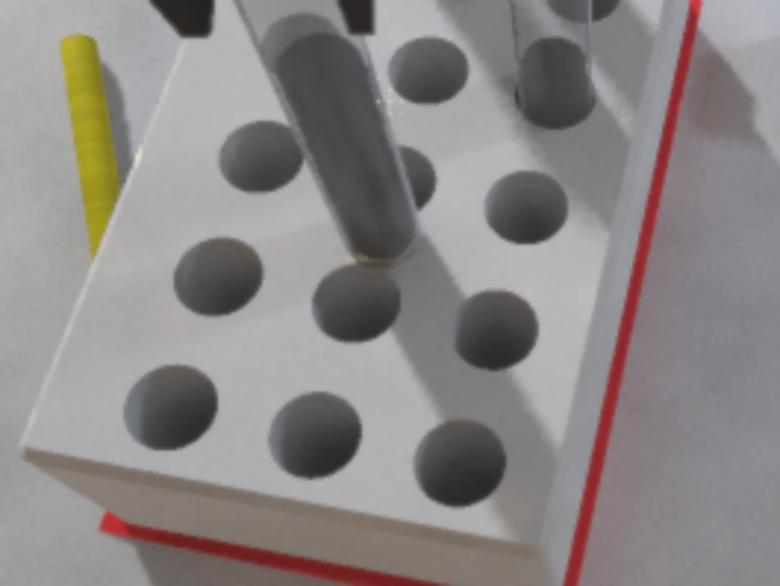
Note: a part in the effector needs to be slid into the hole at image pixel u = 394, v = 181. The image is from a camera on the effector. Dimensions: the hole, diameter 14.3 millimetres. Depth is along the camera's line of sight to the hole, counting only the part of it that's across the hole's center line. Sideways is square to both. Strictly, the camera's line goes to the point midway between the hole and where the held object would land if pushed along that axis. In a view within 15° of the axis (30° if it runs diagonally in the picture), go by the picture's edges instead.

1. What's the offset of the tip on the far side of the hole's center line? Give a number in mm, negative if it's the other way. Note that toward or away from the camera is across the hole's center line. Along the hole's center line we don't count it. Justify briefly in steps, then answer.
Tip at x=383, y=235, hole at x=394, y=181
Gap along the axis ≈ 1.4 mm
Pushed straight in, it lands at x=384, y=239
Its miss has a component of 52.0 px to the near side
Scale that way ≈ 5.26 px/mm
Offset = 52.0 / 5.26 = 9.9 mm
Final answer: -9.9
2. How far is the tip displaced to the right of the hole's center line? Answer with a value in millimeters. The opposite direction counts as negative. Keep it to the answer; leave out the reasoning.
-4.6
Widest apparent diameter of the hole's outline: 86 px
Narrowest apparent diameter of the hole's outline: 73 px
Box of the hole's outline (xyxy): [351, 145, 436, 219]
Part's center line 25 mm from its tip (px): x=353, y=156
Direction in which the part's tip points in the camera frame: [-0.06, 0.36, 0.93]
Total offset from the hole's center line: 10.9 mm
